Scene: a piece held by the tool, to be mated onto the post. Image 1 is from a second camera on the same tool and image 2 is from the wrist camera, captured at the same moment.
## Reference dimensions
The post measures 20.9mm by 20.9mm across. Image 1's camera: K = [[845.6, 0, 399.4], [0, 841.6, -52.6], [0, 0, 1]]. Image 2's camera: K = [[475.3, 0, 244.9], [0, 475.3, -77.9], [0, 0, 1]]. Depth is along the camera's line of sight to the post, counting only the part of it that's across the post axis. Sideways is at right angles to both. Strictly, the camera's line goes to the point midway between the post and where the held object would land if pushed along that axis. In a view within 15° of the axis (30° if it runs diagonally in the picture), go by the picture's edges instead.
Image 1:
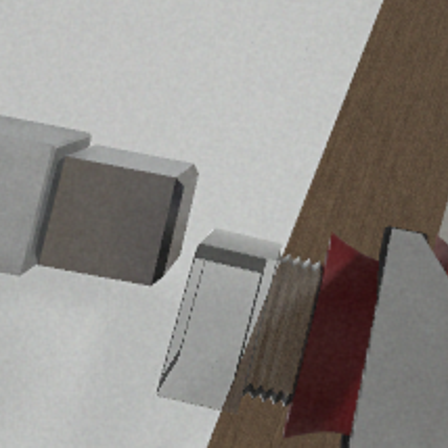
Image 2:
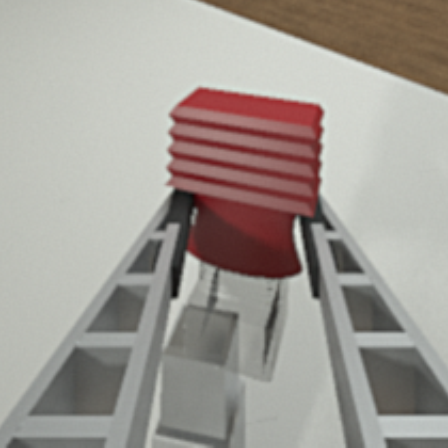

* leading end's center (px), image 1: (187, 304)
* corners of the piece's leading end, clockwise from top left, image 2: (212, 292), (288, 312), (270, 385), (181, 357)
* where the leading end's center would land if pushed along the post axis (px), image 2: (238, 351)
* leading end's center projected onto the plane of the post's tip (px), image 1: (159, 299)

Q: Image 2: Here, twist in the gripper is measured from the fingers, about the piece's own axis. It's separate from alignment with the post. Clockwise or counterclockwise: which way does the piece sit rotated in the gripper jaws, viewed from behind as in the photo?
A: Clockwise

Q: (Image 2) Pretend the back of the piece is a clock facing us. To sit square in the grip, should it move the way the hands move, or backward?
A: It should move backward, 16°.
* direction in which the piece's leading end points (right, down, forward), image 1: [-0.97, -0.25, -0.04]
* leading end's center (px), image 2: (238, 333)

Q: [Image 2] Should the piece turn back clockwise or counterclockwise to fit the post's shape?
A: counterclockwise

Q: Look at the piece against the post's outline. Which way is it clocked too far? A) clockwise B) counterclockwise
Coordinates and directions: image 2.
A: A

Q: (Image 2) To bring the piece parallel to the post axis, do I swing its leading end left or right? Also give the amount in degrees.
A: 2° right
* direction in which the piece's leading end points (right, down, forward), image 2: [-0.05, 1.00, -0.02]
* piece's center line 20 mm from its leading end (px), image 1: (286, 327)
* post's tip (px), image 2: (202, 327)

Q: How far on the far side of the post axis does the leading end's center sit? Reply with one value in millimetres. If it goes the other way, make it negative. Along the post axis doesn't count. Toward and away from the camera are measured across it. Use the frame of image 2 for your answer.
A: -9.7

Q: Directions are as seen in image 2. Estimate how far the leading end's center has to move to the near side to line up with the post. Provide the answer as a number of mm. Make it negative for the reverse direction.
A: -9.7
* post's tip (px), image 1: (182, 222)
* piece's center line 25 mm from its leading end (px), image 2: (242, 252)
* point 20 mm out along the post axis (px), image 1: (277, 240)
